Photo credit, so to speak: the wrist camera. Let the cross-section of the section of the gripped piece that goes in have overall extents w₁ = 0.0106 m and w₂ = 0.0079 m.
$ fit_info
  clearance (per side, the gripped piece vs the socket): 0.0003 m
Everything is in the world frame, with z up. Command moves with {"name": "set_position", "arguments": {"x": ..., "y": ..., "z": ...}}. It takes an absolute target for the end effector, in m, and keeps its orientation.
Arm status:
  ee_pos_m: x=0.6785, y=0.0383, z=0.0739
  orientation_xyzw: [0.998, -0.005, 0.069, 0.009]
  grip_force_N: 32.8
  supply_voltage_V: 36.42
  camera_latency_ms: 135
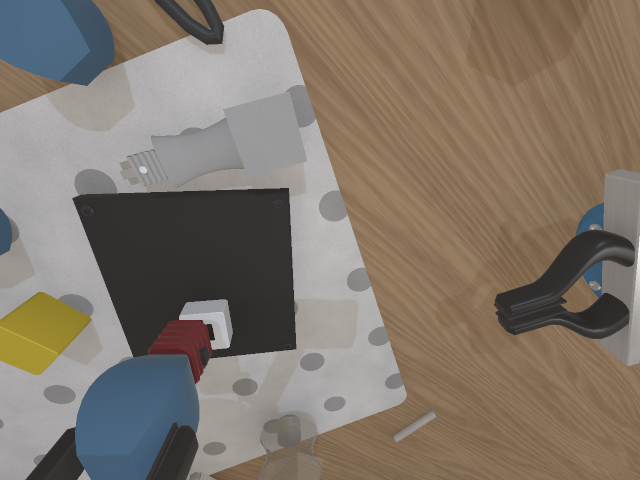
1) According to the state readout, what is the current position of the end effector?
x=0.6785, y=0.0383, z=0.0739
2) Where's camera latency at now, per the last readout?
135 ms
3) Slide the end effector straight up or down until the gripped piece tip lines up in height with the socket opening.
{"name": "set_position", "arguments": {"x": 0.6785, "y": 0.0383, "z": 0.0665}}
